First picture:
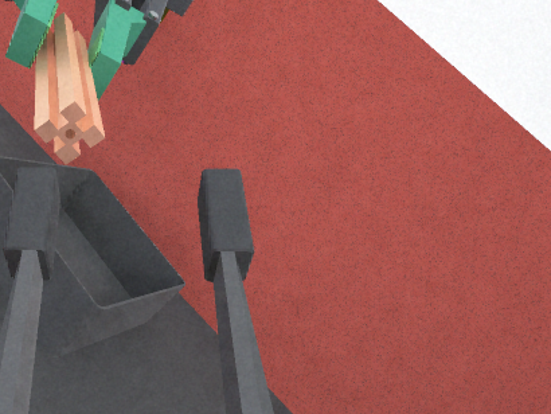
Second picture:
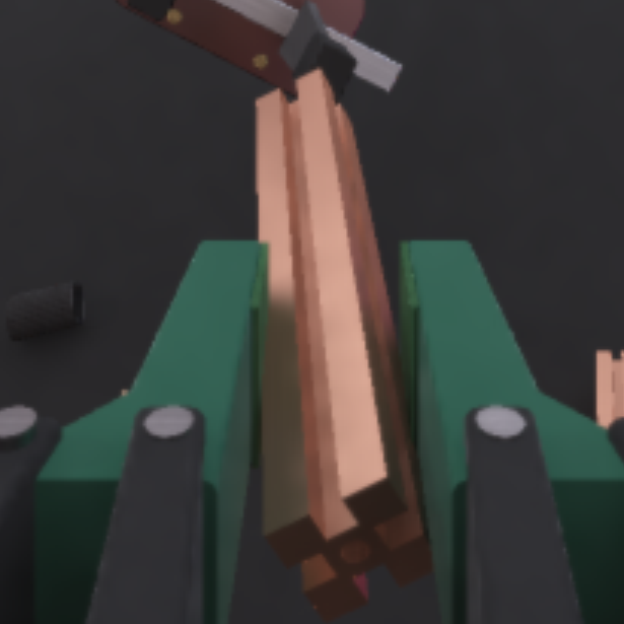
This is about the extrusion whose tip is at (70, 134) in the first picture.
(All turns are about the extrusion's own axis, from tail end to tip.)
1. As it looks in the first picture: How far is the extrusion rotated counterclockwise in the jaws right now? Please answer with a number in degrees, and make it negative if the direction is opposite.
-27
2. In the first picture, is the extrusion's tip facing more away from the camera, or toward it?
toward
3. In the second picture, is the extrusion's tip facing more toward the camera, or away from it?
away
